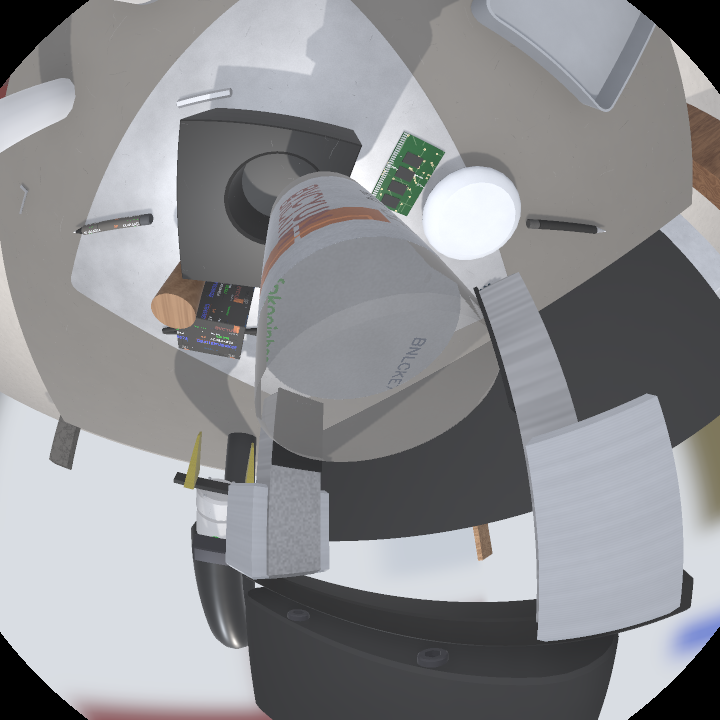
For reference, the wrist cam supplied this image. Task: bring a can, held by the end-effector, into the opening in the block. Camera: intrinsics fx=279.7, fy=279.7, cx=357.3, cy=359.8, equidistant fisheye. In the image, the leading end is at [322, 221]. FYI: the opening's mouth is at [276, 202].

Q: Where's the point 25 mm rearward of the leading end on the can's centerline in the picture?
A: [328, 236]
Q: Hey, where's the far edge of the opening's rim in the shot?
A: [271, 243]
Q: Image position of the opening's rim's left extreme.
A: [227, 198]
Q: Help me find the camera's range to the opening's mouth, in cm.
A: 18.2 cm
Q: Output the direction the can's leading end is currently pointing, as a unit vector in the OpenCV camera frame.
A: [-0.22, -0.72, 0.66]
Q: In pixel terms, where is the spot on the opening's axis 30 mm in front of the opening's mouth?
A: [268, 224]
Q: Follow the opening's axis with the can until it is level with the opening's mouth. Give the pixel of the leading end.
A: [322, 211]
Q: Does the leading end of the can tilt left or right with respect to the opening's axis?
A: Left
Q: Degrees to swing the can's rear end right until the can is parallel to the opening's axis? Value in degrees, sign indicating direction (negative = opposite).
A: -5
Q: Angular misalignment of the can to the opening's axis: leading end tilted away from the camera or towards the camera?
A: Away
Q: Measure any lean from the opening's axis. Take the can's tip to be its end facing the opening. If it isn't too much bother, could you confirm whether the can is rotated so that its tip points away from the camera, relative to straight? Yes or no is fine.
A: Yes
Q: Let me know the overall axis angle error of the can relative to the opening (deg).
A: 11
